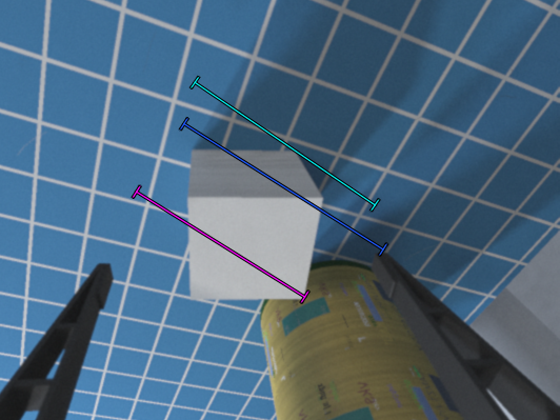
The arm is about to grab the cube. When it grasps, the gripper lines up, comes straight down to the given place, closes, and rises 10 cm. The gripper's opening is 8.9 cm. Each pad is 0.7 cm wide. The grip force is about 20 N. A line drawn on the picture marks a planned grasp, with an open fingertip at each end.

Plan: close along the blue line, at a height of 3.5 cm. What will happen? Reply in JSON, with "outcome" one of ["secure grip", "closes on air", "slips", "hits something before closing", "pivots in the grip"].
{"outcome": "slips"}
